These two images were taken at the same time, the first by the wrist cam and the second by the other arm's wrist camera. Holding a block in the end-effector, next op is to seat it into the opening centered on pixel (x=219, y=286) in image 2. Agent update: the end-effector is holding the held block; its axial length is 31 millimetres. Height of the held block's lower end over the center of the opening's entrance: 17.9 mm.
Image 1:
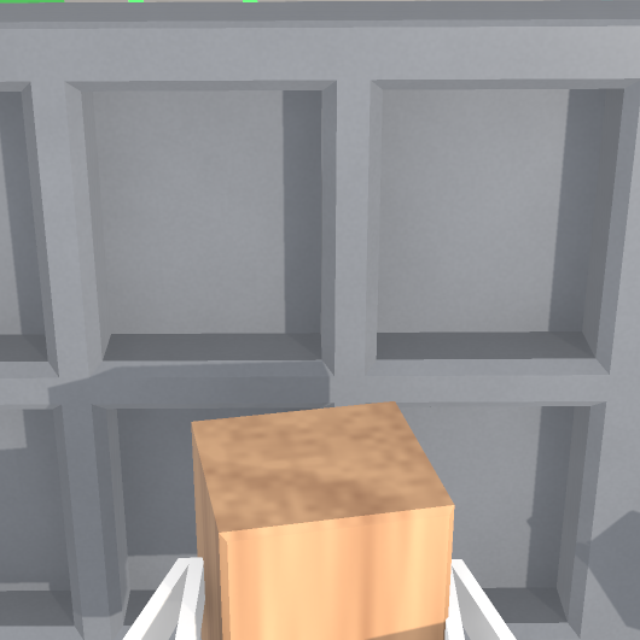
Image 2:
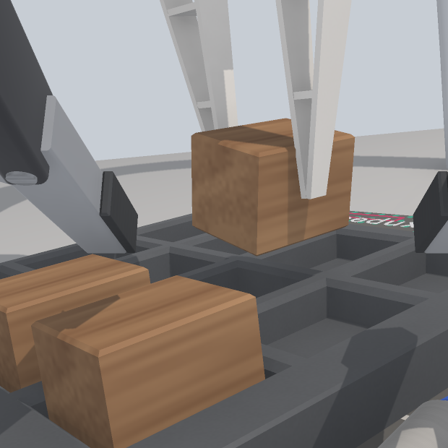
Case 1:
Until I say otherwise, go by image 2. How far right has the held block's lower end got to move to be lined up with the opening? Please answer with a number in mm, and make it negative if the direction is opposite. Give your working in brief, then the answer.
Leading end at (271, 227), opening at (219, 286)
Gap along the axis ≈ 17.9 mm
Pushed straight in, it lands at (276, 281)
Its miss has a component of 57.9 px right
Scale that way ≈ 3.08 px/mm
Offset = 57.9 / 3.08 = 18.8 mm
=> -18.8
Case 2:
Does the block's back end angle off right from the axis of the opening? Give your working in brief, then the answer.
Leading end at (271, 227)
30 mm back along its center line: (274, 135)
If it were straight, that would be at (260, 133)
The difference has a component of 12.0 px right
At about 3.27 px/mm, that's 12.0 / 3.27 = 3.7 mm
Its back end leans asin(3.7 / 30) = 7° that way, so its leading end points left
=> yes
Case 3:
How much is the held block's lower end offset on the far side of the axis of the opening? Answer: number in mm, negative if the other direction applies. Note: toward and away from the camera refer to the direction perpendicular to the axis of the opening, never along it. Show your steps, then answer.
Image 2: leading end at (271, 227), opening at (219, 286)
Image 1: leading end at (294, 520), opening at (217, 527)
Let g be the gap along the axis, d the offset away from image 2's camera, and s the offset to the right in image 2
s ≈ 18.8 mm
In image 2 it looks 16.3 mm out along the axis: 0.96 g + 0.29 d - 0.01 s = 16.3
In image 1 it looks 11.6 mm across the axis (right is positive): -0.85 d + 0.53 s = 11.6
Solving: g = 17.8 mm, d = -1.9 mm
=> -1.9
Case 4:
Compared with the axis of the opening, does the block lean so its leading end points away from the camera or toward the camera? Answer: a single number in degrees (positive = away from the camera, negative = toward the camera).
9
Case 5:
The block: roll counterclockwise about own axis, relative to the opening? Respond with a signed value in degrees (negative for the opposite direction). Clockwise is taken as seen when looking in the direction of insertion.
0
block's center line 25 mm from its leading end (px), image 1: (329, 621)
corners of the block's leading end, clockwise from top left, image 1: (196, 423), (387, 404), (381, 607), (206, 630)
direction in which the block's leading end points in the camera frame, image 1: [-0.20, -0.40, 0.89]
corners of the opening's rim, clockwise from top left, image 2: (131, 297), (237, 262), (306, 276), (196, 318)
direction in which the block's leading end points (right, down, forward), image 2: [-0.03, 0.93, 0.36]
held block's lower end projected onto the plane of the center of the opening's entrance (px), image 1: (294, 460)
